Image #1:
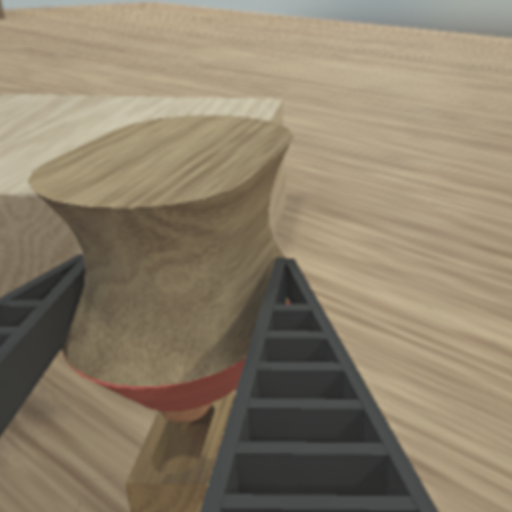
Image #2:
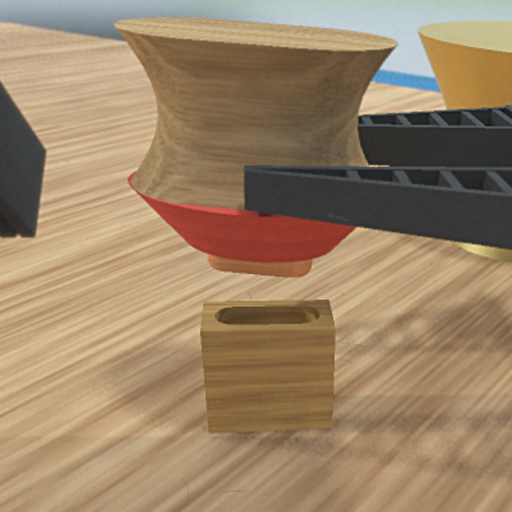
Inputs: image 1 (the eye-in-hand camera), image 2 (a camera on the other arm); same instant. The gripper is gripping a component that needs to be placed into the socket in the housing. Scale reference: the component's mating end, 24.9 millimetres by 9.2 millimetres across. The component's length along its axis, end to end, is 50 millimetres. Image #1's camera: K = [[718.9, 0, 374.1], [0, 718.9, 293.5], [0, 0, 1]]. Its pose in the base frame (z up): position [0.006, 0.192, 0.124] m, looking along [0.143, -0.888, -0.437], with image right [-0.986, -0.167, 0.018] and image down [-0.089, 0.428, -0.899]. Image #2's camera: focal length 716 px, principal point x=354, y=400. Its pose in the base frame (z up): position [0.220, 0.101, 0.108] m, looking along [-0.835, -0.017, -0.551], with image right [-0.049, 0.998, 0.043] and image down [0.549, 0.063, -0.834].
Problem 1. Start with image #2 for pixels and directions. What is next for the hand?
Roll the component 12° anticlockwise, as seen from its top. Move the component 2 mm to the right and 4 mm nearer to the camera. Then push it straight in.
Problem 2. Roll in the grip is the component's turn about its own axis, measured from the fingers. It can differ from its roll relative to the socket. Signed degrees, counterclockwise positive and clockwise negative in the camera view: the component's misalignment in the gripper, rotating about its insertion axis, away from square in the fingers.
-12°
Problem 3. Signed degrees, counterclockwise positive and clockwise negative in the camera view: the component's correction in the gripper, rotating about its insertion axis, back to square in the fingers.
12°
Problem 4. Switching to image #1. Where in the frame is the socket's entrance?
x=184, y=434
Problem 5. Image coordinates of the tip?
x=200, y=388
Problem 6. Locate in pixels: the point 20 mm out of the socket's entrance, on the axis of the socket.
x=175, y=353
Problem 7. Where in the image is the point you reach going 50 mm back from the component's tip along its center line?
x=174, y=153
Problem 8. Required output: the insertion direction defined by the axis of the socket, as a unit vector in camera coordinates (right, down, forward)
[-0.02, 0.90, 0.44]
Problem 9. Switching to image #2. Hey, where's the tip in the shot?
x=259, y=267
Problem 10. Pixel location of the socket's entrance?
x=267, y=314
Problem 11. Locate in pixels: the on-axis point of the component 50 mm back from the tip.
x=258, y=33
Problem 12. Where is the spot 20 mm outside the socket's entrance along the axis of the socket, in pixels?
x=265, y=235
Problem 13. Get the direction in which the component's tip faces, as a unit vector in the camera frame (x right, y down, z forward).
[-0.06, 0.84, 0.55]
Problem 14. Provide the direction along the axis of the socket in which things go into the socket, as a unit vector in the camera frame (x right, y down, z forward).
[-0.04, 0.83, 0.55]
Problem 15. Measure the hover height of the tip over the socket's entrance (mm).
11 mm
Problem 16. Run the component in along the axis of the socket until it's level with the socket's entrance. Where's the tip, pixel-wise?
x=261, y=307
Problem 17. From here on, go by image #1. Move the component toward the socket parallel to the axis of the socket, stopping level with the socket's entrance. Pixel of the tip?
x=204, y=430
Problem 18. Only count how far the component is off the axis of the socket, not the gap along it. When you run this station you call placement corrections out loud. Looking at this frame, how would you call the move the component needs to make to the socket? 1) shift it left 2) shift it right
1
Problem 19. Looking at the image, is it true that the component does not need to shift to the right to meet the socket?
Yes
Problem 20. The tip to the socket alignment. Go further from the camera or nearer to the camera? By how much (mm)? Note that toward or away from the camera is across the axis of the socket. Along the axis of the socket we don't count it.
0 mm
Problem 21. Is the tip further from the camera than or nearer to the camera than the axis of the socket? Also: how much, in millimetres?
0 mm
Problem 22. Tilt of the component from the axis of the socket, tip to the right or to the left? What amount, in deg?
0°
